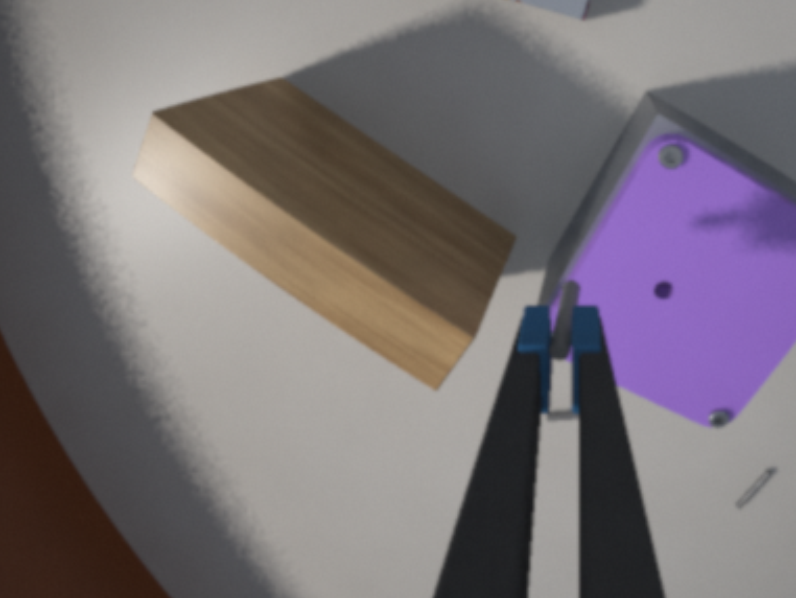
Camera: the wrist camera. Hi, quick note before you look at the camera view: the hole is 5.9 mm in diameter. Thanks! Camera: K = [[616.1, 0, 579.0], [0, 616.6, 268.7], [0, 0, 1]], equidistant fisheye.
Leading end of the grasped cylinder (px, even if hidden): (571, 287)
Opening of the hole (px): (664, 290)
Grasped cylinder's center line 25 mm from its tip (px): (560, 345)
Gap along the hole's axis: 29.5 mm
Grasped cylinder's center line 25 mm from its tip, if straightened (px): (564, 338)
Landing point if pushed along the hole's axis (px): (578, 243)
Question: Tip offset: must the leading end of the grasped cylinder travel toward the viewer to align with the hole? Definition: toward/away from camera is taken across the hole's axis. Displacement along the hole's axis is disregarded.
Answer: No
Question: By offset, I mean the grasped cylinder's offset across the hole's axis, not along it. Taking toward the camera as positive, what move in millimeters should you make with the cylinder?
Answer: -15.5 mm
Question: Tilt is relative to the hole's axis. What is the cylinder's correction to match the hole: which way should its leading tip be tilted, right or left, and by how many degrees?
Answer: Left, 2 degrees
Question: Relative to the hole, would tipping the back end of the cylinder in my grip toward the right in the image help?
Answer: Yes
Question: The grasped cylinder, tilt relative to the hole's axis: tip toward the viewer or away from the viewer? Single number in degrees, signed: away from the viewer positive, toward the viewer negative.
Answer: -4
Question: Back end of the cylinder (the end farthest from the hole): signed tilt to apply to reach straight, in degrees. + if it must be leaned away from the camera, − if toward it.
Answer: -4°
